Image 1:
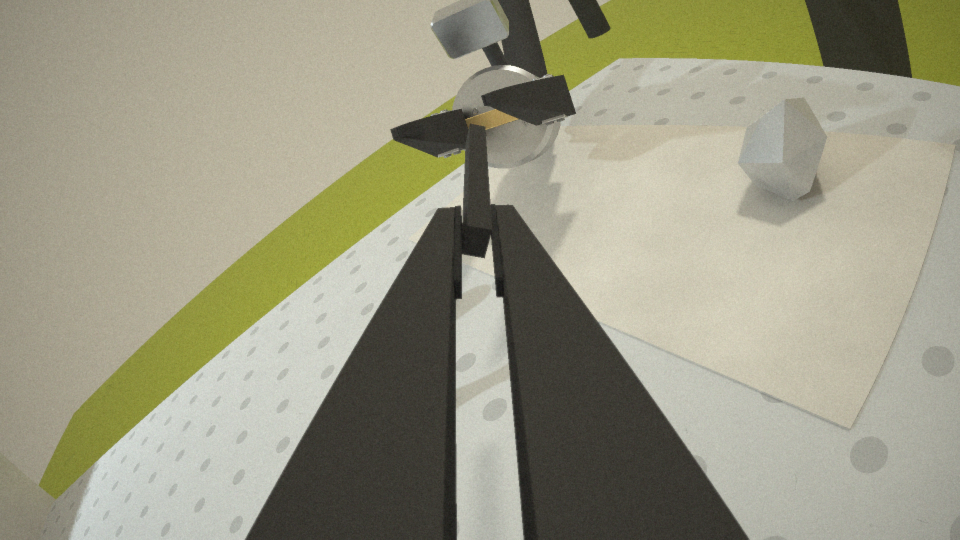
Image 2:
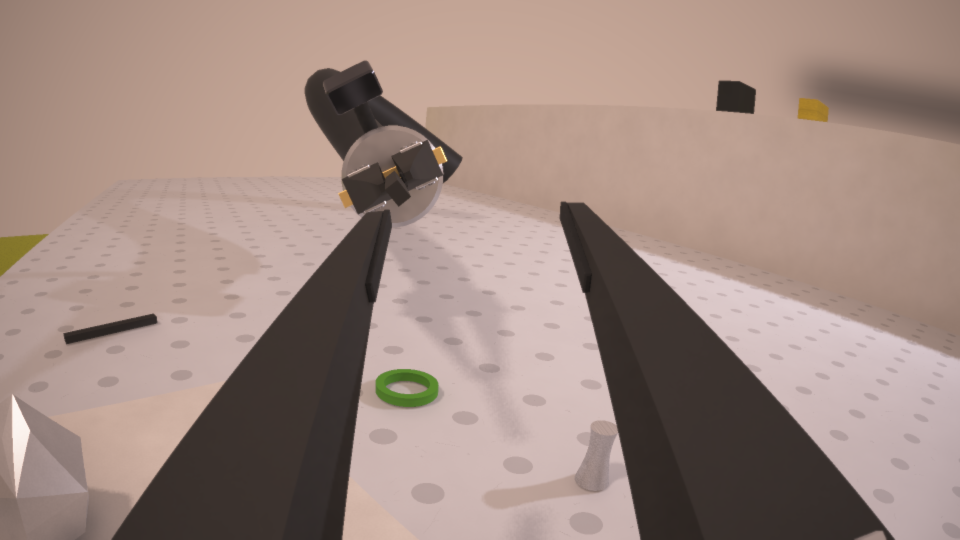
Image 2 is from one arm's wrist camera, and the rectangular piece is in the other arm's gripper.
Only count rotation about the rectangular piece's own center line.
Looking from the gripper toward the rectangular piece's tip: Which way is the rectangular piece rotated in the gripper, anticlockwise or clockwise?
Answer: clockwise
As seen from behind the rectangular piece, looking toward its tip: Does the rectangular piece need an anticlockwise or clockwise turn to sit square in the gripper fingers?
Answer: anticlockwise
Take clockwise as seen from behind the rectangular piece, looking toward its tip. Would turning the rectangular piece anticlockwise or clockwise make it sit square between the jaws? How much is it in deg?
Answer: 14° anticlockwise
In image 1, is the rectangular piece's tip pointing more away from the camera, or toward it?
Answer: away
